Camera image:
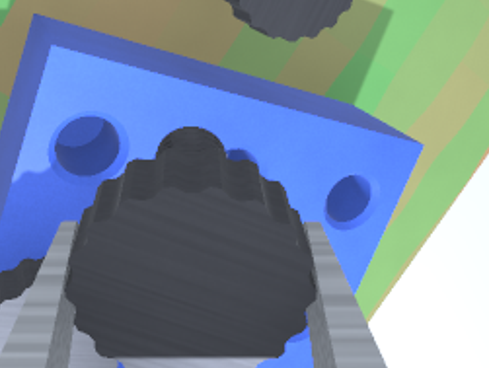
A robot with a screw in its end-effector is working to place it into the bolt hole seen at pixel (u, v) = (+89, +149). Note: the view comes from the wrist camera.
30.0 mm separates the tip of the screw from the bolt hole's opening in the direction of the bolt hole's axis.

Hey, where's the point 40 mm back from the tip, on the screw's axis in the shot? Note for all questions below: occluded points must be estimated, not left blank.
(190, 276)
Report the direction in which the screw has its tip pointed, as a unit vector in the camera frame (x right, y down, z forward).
[0.00, -0.41, 0.91]
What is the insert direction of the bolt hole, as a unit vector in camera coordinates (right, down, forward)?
[-0.34, -0.34, 0.88]
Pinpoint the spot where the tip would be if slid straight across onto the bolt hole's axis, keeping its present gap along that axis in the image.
(115, 203)
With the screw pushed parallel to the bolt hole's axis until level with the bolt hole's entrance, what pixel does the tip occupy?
(152, 111)
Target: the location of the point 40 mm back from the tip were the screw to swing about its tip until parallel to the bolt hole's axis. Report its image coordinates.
(274, 256)
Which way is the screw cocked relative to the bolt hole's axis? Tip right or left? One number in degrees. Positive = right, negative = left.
20
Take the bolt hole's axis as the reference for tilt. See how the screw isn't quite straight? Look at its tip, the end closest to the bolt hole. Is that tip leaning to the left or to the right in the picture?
Right
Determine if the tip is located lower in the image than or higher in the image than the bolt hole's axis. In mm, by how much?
Higher, 8 mm
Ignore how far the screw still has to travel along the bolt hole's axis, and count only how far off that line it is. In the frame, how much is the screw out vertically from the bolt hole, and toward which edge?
8 mm, toward the top edge
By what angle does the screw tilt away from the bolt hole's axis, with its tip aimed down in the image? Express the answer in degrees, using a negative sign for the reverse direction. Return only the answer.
-3
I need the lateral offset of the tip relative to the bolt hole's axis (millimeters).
19 mm
